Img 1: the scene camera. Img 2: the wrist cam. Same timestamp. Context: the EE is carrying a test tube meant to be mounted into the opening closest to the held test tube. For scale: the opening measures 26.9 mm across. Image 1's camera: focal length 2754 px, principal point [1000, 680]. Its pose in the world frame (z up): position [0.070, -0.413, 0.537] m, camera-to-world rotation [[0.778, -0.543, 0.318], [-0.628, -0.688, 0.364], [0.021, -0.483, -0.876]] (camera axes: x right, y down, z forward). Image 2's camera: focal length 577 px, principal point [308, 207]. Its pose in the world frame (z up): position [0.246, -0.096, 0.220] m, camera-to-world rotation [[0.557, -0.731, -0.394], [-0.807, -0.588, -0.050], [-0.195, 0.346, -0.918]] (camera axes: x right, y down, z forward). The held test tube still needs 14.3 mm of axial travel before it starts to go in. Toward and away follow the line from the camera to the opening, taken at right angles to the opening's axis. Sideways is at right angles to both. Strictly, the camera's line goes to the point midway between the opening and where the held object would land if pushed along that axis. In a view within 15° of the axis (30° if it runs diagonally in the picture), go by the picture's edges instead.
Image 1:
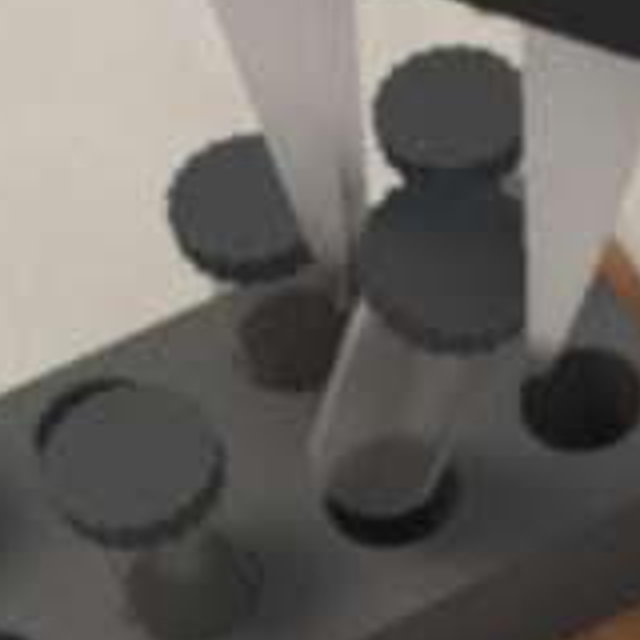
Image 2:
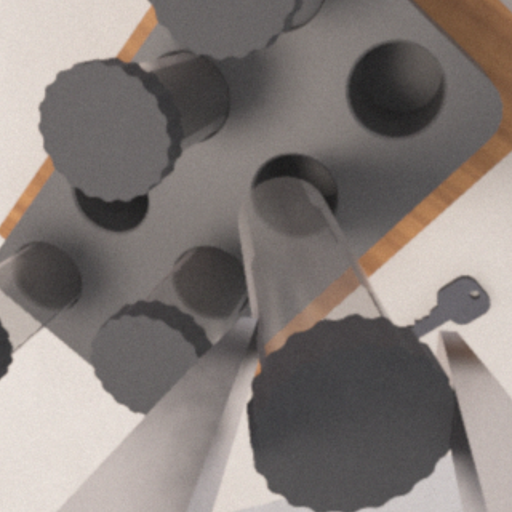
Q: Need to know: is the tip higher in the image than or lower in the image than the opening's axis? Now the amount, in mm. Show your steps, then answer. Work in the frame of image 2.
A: Tip at [283, 218], opening at [294, 196]
Gap along the axis ≈ 14.3 mm
Pushed straight in, it lands at [293, 201]
Its miss has a component of 5.2 px down in the image
Scale that way ≈ 3.01 px/mm
Offset = 5.2 / 3.01 = 1.7 mm
Answer: lower, 1.7 mm
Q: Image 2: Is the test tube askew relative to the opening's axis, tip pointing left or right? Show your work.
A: Tip at [283, 218]
50 mm back along its center line: [314, 308]
If it were straight, that would be at [227, 304]
The difference has a component of 83.2 px right
At about 4.61 px/mm, that's 83.2 / 4.61 = 18.0 mm
Its back end leans asin(18.0 / 50) = 21° that way, so its tip points left
Answer: left
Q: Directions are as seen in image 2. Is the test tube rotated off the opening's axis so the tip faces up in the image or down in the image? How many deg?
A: up, 1°
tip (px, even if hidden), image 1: [374, 458]
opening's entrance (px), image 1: [390, 490]
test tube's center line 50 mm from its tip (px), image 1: [419, 347]
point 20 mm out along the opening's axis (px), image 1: [373, 436]
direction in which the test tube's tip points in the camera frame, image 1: [-0.36, 0.34, 0.87]
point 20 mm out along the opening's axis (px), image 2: [278, 220]
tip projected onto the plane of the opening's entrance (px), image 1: [387, 497]
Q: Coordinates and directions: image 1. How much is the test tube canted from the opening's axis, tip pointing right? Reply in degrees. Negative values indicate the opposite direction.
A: -16
